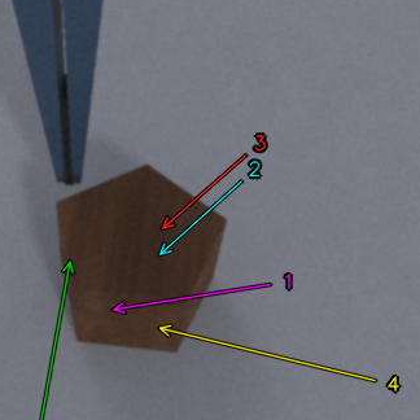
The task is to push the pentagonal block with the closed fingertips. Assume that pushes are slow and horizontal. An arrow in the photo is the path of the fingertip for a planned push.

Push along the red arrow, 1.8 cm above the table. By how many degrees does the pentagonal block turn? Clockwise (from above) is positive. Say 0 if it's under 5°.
0
